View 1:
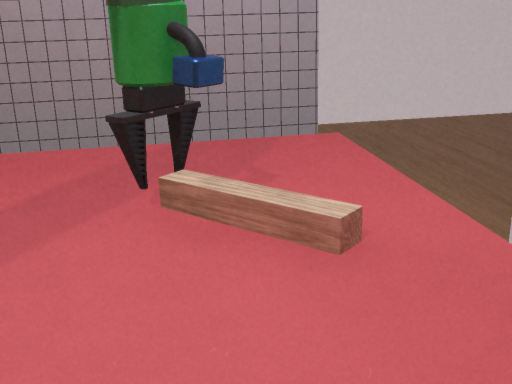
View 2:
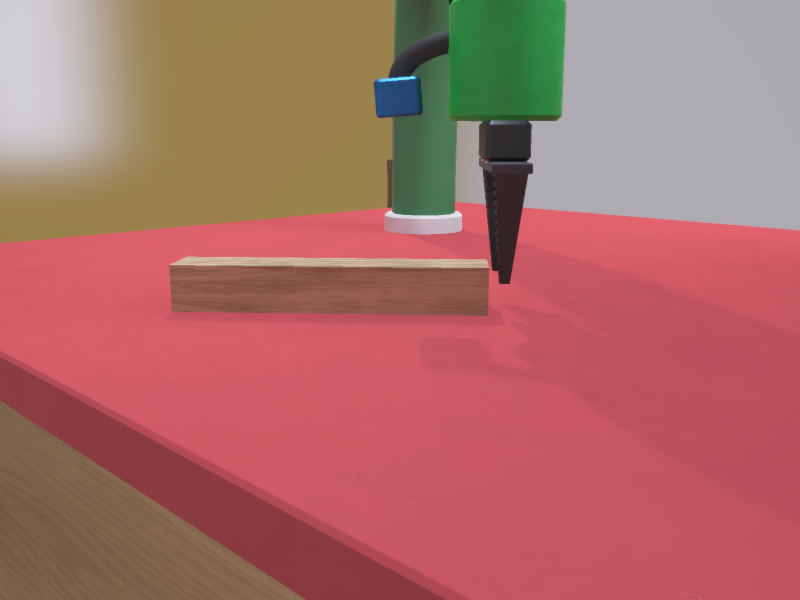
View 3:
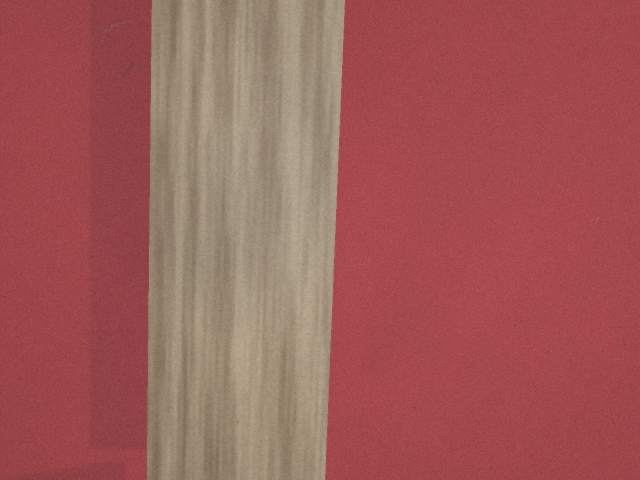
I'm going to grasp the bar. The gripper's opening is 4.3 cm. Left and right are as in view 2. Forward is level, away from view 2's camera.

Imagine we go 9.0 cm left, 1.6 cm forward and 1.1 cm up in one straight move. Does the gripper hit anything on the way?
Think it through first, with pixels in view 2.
Path of the gripper's tip: [500, 276] to [362, 256]
Height above the table: 2.1 cm to 3.2 cm
After 0.6 cm, a finger hits the bar at [488, 267].
Answer: Yes.
